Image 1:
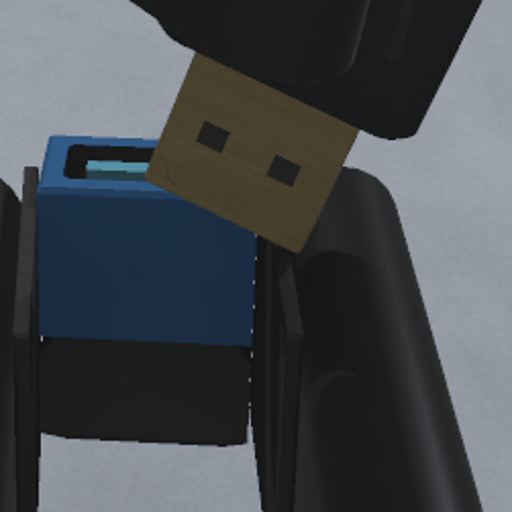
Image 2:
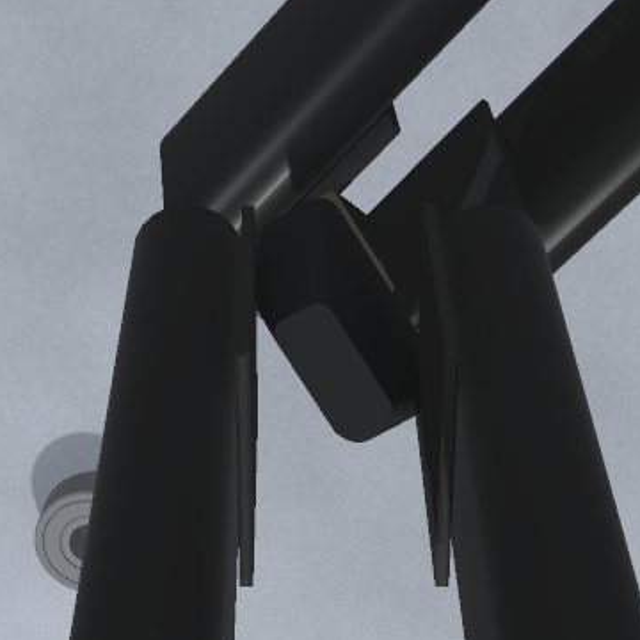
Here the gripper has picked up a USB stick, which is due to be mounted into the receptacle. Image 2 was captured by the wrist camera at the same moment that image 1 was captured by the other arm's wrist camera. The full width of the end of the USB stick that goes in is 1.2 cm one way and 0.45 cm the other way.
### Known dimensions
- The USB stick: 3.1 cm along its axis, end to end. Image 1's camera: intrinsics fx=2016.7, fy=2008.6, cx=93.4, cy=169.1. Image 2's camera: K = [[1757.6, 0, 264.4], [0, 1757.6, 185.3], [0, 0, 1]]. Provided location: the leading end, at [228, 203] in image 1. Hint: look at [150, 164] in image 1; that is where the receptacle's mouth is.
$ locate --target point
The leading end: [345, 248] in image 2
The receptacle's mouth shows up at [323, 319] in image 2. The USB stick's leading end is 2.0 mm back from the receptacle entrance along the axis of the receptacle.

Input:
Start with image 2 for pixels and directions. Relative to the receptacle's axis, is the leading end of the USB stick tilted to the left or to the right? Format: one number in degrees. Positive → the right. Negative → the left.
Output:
7
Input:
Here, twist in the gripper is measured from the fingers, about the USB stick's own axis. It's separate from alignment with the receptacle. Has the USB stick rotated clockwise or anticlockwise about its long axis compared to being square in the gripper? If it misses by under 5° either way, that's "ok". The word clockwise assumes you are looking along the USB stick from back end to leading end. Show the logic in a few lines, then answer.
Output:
Across its leading end, its midline runs from [325, 258] to [364, 237]
Square in the fingers, that would run from [322, 247] to [367, 248]
So it's rolled about 31° anticlockwise
=> anticlockwise
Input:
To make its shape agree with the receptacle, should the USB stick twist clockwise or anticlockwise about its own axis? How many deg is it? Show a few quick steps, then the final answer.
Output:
Across its leading end, its midline runs from [325, 258] to [364, 237]
Matched to the receptacle, that would run from [329, 263] to [360, 233]
So it's rolled about 14° clockwise
=> 14° anticlockwise
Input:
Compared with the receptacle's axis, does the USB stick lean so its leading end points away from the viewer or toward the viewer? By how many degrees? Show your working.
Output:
Leading end at [345, 248]
30 mm back along its center line: [333, 368]
If it were straight, that would be at [399, 445]
The difference has a component of 78.6 px toward the viewer
At about 8.88 px/mm, that's 78.6 / 8.88 = 8.9 mm
Its back end leans asin(8.9 / 30) = 17° that way, so its leading end points away from the viewer
=> 17° away
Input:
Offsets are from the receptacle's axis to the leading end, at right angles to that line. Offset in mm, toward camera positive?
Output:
9.7 mm
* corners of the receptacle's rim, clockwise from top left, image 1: [68, 144], [236, 150], [234, 185], [61, 178]
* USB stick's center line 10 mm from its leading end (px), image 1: [279, 88]
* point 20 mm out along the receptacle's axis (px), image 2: [354, 445]
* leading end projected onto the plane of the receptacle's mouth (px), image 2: [341, 237]
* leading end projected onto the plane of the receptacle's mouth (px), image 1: [227, 227]
